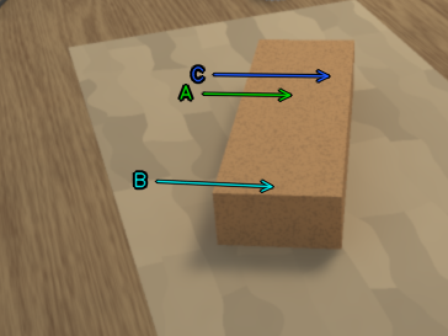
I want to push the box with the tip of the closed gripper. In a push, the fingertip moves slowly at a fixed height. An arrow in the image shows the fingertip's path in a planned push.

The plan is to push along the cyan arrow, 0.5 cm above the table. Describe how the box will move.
It slides, and turns counterclockwise by about 15° (seen from above).
